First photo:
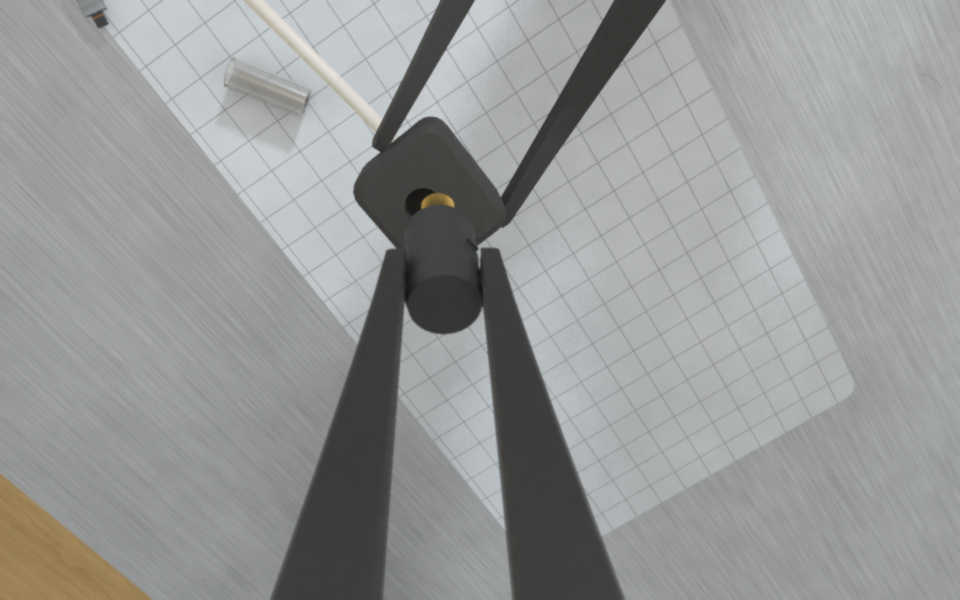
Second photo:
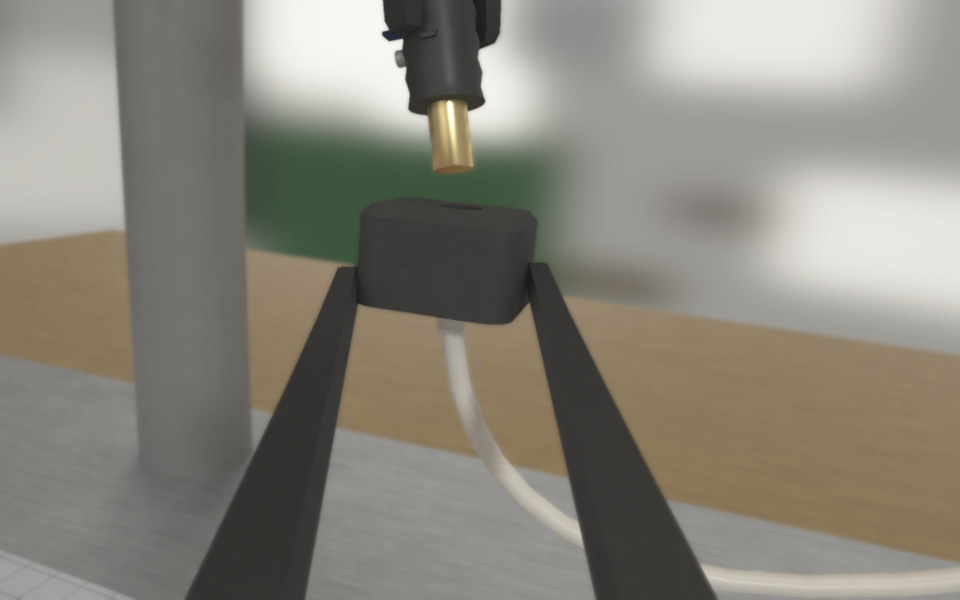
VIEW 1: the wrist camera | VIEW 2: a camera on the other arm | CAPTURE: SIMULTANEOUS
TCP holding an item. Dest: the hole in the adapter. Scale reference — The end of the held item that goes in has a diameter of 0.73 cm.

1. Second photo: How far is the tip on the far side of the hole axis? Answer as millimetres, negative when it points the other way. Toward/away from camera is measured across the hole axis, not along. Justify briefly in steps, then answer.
The second photo: tip at (453, 169), hole at (460, 207)
The first photo: tip at (437, 207), hole at (423, 206)
Let g be the gap along the axis, d the offset away from the second photo's camera, and s the offset to the right in the second photo
s ≈ -1.8 mm
In the second photo it looks 6.5 mm out along the axis: 1.0 g + 0.09 d = 6.5
In the first photo it looks 0.1 mm out along the axis: 0.22 g + 0.82 d - 0.52 s = 0.1
Solving: g = 6.8 mm, d = -2.8 mm
Answer: -2.8

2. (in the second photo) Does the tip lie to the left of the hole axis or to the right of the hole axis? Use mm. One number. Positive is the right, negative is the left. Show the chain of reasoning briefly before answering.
Tip at (453, 169), hole at (460, 207)
Gap along the axis ≈ 6.9 mm
Pushed straight in, it lands at (450, 207)
Its miss has a component of 9.9 px to the left
Scale that way ≈ 5.45 px/mm
Offset = 9.9 / 5.45 = 1.8 mm
Answer: -1.8

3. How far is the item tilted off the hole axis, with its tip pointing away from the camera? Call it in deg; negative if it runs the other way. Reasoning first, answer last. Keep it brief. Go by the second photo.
If it were straight, the item would be seen about 88° from end-on
It's seen about 100° from end-on
Its back end leans 100 - 88 = 12° further from the camera, so its tip points nearer to the camera
Answer: -12

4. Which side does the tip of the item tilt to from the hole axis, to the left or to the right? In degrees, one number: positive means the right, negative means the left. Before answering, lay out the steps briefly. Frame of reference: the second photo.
Tip at (453, 169)
20 mm back along its center line: (441, 57)
If it were straight, that would be at (462, 52)
The difference has a component of 20.7 px to the left
At about 5.71 px/mm, that's 20.7 / 5.71 = 3.6 mm
Its back end leans asin(3.6 / 20) = 10° that way, so its tip points to the right
Answer: 10
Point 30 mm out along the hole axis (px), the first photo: (421, 243)
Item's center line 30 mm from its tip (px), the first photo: (443, 290)
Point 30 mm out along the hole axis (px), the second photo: (474, 36)
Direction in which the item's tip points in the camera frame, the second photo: [0.10, 0.99, 0.02]
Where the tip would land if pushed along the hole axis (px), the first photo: (437, 200)

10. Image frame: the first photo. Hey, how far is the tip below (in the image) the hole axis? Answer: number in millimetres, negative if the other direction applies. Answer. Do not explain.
-1.3
